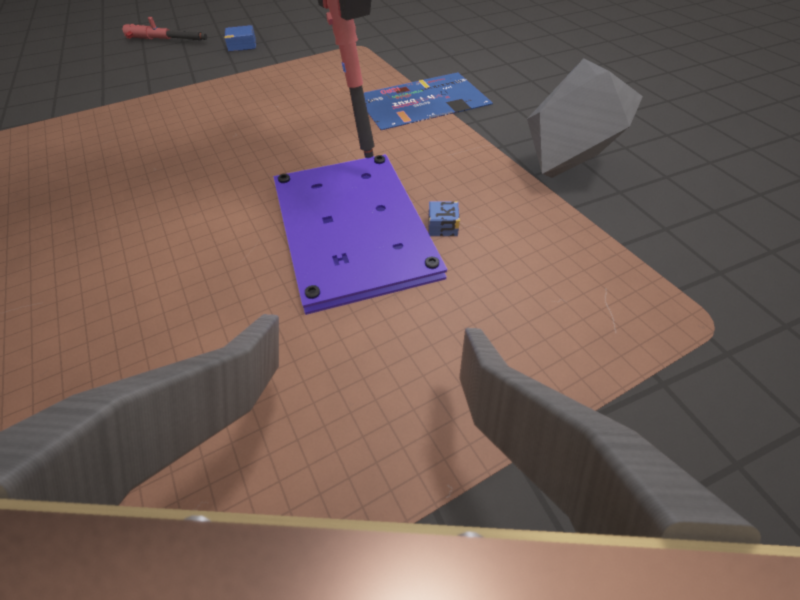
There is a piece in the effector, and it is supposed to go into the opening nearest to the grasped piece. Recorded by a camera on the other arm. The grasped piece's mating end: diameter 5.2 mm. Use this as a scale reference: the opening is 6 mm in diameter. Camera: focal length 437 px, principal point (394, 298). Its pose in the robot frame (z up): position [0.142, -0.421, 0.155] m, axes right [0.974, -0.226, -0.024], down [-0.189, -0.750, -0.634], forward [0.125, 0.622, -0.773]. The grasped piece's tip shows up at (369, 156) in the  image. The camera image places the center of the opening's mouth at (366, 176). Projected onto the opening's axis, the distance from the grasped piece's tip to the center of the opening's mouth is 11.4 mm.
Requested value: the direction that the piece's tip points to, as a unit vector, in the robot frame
[0.09, -0.17, -0.98]
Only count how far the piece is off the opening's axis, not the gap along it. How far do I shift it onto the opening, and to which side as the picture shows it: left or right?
2.7 mm to the left
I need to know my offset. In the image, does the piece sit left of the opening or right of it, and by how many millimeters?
Right of it, 2.7 mm
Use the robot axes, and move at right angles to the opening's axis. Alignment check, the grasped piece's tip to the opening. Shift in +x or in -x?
-x
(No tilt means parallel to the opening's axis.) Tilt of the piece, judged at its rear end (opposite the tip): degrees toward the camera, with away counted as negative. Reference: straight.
-9.0°
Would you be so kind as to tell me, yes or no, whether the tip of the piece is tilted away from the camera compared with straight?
No
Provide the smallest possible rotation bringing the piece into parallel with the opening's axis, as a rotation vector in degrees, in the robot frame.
[10, 5, 0]
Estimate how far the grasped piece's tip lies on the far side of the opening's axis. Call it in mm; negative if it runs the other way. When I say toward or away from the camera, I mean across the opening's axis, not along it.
+1.7
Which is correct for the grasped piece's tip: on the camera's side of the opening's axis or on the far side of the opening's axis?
Far side
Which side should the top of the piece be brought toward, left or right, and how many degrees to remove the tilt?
Right, 6.4°
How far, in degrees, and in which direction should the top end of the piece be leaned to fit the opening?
6.4° to the right
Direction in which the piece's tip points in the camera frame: [0.15, 0.73, 0.67]
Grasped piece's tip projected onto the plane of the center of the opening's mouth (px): (370, 173)
